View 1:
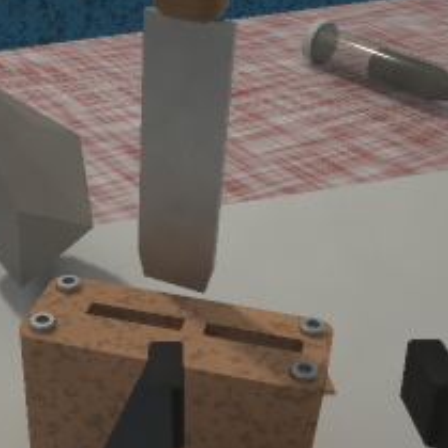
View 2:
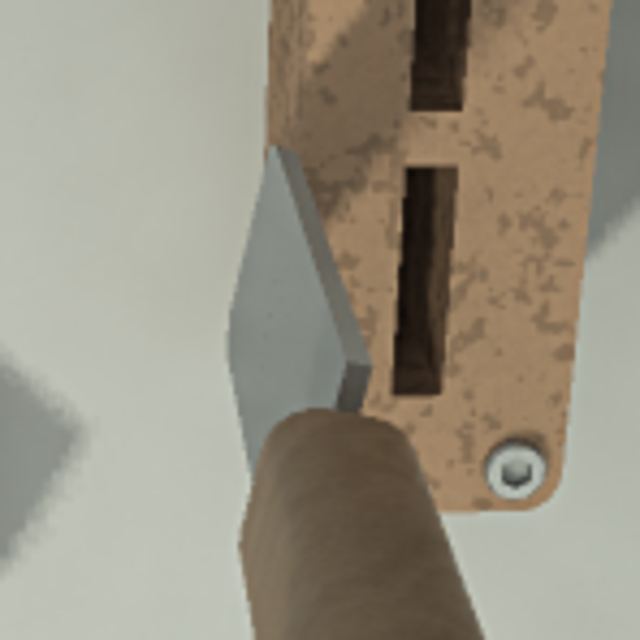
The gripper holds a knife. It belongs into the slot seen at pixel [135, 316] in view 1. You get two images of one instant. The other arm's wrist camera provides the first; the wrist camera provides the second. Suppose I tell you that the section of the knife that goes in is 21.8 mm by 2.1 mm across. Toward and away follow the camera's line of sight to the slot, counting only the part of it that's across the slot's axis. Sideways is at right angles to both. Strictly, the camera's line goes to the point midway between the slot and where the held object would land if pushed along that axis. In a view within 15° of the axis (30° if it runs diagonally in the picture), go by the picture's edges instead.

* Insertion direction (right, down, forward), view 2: [-0.01, -0.47, 0.88]
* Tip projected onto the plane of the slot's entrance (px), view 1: (174, 284)
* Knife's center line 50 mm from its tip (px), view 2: (299, 402)
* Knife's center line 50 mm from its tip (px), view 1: (184, 105)
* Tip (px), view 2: (254, 230)
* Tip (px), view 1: (174, 283)
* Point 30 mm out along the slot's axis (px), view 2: (469, 383)

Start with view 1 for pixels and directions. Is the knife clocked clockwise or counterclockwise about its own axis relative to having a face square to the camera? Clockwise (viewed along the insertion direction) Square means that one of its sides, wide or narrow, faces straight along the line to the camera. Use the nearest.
Clockwise

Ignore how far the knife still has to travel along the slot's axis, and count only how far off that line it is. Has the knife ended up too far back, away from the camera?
Yes

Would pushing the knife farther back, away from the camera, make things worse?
Yes

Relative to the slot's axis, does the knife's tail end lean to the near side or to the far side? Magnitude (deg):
0°
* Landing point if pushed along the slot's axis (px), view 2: (254, 230)

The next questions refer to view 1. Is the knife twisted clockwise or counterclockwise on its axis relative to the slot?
Clockwise

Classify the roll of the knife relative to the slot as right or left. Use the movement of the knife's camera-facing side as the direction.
Left
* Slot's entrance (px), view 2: (424, 283)

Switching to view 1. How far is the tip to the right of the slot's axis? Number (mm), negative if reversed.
10.0
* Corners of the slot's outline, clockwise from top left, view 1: (92, 302), (185, 319), (180, 331), (85, 313)

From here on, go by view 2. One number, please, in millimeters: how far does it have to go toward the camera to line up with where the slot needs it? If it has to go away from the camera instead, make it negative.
-12.2 mm

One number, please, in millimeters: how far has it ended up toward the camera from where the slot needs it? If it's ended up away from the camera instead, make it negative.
+12.2 mm
